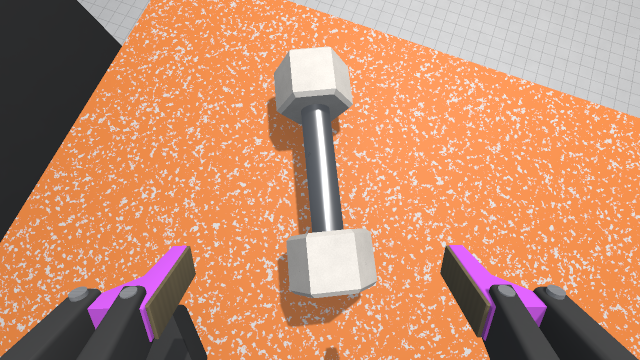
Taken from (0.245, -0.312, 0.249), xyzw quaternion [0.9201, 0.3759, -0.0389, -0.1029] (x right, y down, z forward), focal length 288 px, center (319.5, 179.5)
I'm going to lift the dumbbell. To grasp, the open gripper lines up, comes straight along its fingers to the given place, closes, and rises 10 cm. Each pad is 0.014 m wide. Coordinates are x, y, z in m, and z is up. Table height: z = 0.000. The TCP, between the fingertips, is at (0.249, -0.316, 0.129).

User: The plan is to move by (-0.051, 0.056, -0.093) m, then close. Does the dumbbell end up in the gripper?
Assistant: No

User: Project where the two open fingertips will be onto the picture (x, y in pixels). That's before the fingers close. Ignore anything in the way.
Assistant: (256, 152) and (385, 152)

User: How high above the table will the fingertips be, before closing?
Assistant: 0.036 m
